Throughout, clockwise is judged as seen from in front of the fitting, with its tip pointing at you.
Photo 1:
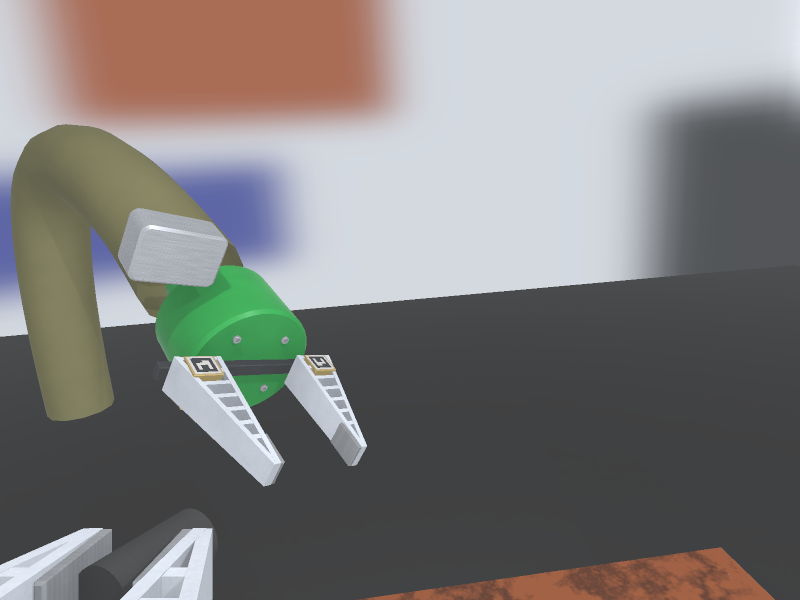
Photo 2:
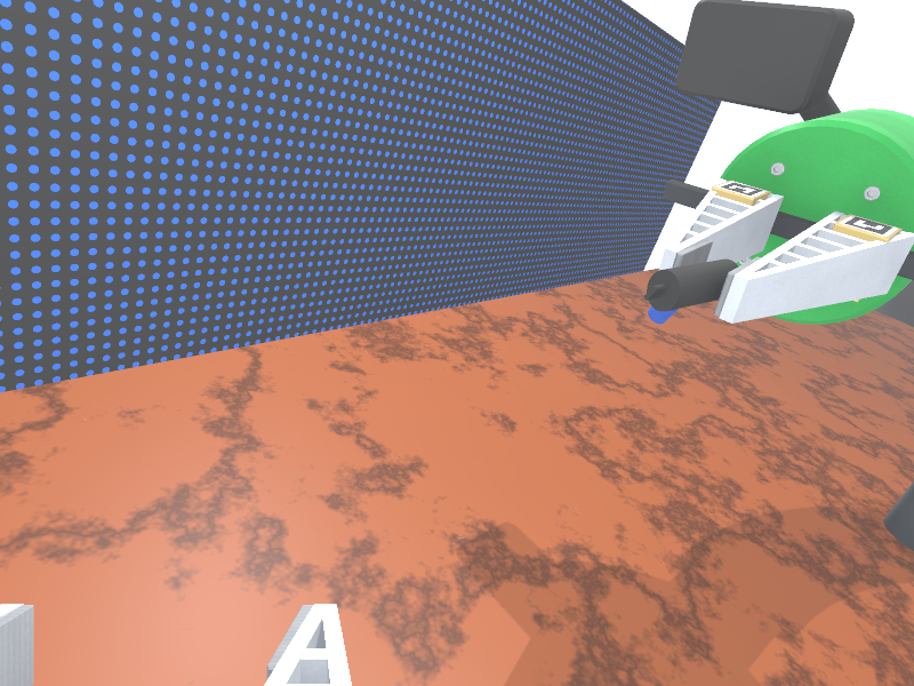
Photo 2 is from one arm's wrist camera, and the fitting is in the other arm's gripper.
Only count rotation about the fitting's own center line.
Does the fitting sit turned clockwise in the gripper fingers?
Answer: yes
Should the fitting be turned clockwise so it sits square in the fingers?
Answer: no
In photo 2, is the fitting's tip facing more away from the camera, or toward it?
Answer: toward
